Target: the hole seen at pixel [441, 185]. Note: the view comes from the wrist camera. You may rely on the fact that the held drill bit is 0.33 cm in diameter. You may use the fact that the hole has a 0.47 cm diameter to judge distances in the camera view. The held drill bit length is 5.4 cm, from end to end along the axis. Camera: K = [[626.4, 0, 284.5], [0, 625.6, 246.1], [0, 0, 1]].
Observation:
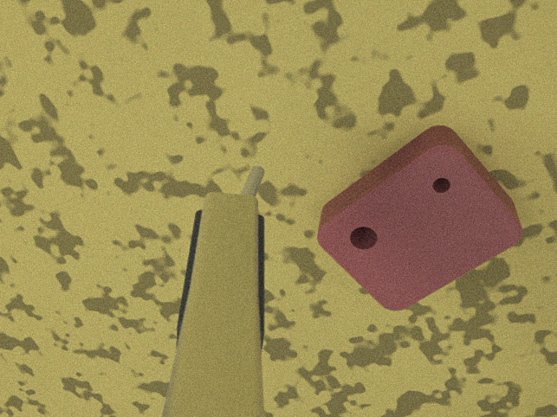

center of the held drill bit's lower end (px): [258, 171]
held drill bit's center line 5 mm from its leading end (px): [253, 181]
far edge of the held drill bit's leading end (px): [258, 177]
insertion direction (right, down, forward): [0.14, -0.56, 0.82]
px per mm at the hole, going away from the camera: 3.3
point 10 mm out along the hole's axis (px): [444, 203]
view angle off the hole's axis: 29°
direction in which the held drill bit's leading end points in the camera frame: [0.17, -0.59, 0.79]

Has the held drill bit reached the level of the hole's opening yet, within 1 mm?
no
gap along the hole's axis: 0.0268 m
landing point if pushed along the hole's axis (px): [275, 125]
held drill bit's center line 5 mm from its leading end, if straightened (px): [254, 181]

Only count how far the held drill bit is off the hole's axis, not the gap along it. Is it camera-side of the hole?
Yes.

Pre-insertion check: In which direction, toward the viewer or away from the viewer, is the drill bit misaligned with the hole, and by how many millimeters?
Toward the viewer, 14.1 mm

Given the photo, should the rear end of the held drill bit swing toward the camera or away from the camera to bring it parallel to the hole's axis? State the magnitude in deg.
toward, 2°
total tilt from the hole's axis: 3°
